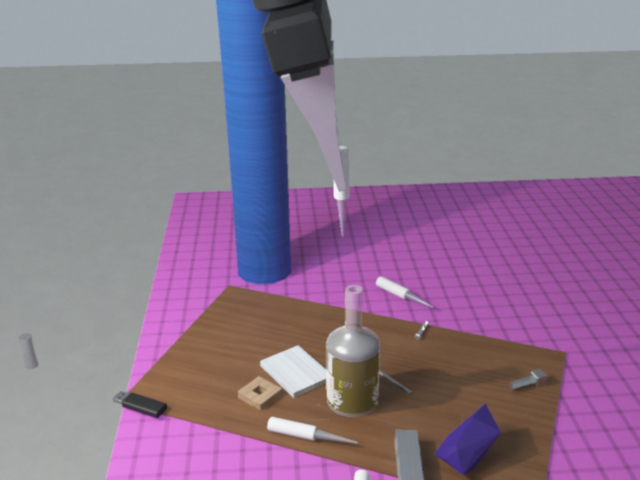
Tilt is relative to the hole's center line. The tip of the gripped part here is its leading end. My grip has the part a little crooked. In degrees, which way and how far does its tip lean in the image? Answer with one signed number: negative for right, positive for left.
-2°
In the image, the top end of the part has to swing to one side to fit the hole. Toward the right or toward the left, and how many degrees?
Toward the right, 2°
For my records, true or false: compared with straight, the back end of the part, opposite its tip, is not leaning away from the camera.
True
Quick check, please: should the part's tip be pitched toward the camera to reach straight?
Yes
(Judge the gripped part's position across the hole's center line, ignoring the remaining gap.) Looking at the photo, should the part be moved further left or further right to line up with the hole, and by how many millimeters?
Further right, 10 mm
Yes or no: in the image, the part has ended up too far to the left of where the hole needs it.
Yes
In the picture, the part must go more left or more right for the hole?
More right
